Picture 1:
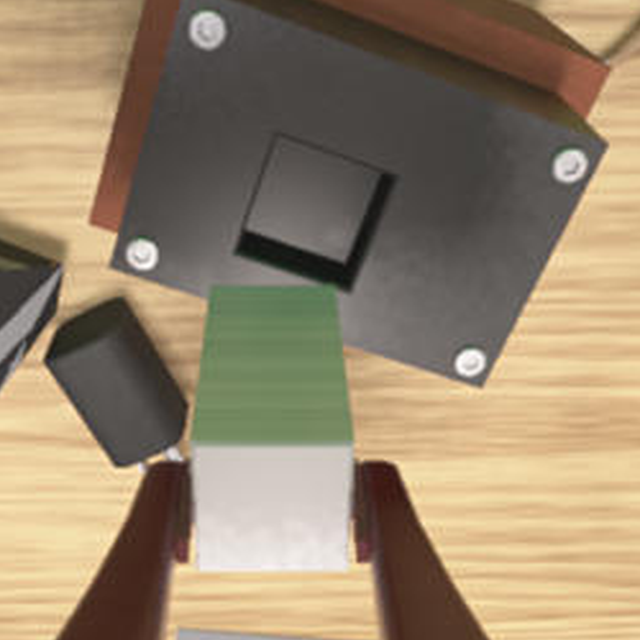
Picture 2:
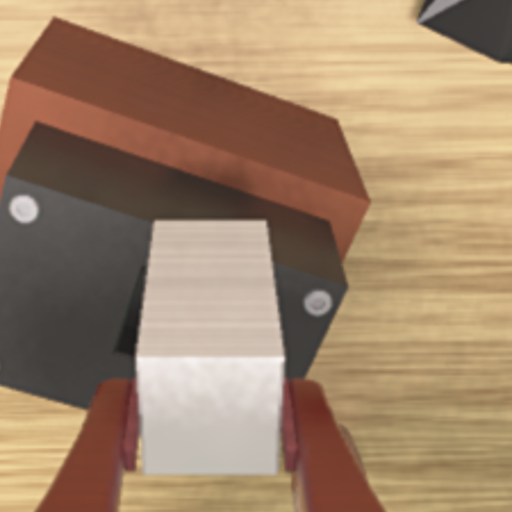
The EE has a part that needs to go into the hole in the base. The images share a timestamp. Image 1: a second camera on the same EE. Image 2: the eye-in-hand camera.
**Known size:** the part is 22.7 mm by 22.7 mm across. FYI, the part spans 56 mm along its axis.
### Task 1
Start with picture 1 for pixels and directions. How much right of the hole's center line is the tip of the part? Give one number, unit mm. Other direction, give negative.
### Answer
-9
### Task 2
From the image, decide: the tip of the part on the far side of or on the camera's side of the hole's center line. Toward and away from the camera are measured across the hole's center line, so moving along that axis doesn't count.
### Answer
far side
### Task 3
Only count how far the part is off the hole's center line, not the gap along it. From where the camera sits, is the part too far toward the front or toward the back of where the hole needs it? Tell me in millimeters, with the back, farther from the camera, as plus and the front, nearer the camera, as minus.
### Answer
+20 mm
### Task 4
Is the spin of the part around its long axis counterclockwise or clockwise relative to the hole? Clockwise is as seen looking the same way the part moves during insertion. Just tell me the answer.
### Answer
counterclockwise
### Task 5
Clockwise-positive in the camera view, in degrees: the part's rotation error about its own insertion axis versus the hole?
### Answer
-19°
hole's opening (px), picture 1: x=314, y=216
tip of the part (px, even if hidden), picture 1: x=272, y=341
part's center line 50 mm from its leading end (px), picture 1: x=272, y=487
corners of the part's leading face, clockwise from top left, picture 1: x=213, y=287, x=331, y=287, x=327, y=392, x=216, y=392
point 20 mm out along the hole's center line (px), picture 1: x=318, y=254
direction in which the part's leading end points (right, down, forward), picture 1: [0.00, -0.56, 0.83]
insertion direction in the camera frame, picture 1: [0.00, -0.56, 0.83]
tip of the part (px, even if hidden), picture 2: x=210, y=270
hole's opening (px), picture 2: x=176, y=326
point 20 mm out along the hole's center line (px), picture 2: x=173, y=371
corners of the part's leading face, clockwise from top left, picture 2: x=157, y=222, x=262, y=222, x=259, y=316, x=160, y=316
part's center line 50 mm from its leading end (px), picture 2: x=210, y=400
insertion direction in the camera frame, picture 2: [0.00, -0.56, 0.83]
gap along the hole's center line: 12 mm
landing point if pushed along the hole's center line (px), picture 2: x=210, y=247
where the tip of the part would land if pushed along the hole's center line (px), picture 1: x=272, y=315
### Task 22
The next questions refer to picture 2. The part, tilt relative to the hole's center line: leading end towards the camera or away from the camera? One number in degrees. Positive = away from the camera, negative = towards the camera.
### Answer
0
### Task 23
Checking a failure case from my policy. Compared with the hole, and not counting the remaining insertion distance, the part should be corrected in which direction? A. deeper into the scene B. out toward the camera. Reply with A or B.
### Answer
A
